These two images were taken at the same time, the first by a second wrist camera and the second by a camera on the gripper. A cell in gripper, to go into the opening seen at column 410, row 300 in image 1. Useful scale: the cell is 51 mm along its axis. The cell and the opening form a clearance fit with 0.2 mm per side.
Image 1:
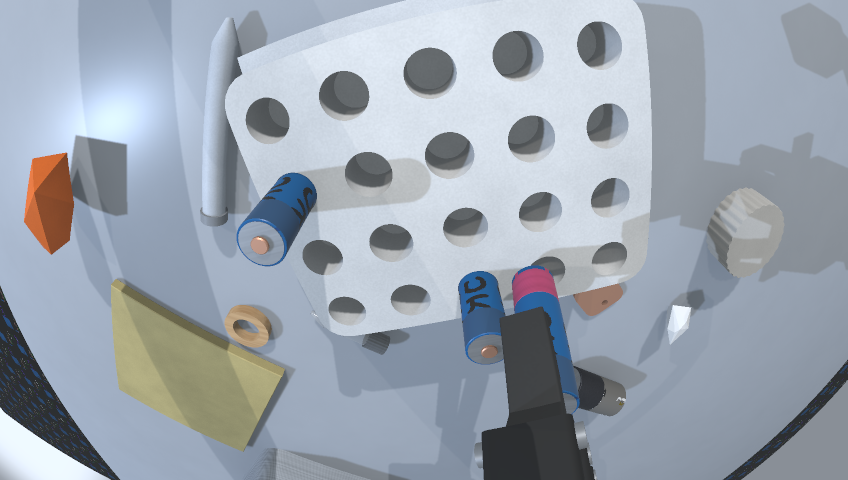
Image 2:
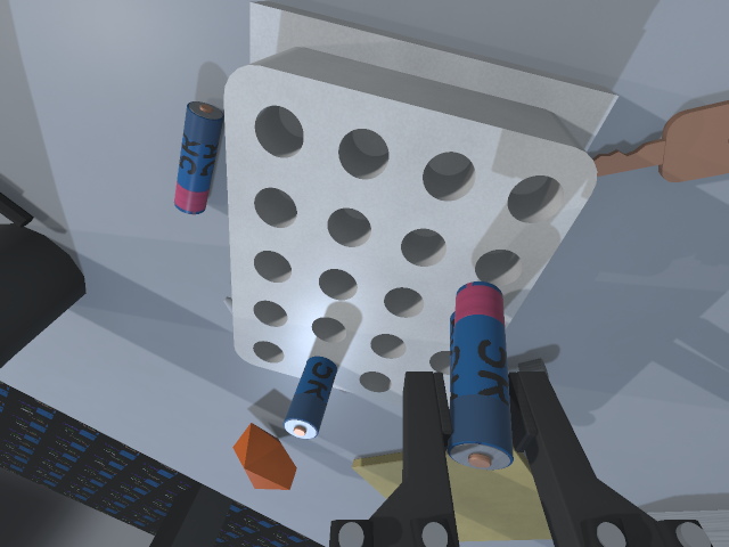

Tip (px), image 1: (532, 282)
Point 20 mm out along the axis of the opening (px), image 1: (408, 339)
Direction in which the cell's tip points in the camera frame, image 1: [0.10, -0.53, 0.84]
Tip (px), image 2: (479, 296)
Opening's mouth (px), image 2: (447, 363)
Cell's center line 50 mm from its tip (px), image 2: (479, 457)
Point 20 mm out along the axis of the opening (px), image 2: (447, 405)
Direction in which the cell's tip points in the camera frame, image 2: [0.21, -0.68, 0.70]
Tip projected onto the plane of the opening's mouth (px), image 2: (477, 280)
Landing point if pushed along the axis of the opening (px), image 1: (527, 267)
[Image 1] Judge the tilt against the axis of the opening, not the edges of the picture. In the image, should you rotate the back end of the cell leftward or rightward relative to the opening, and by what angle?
Rightward, 7°
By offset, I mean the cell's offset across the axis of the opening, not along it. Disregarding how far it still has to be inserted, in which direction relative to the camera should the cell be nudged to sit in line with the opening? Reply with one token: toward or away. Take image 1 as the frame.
away
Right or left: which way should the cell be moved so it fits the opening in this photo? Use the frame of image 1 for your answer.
left
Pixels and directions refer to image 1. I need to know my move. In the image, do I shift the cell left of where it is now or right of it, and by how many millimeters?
Left of it, 43.2 mm
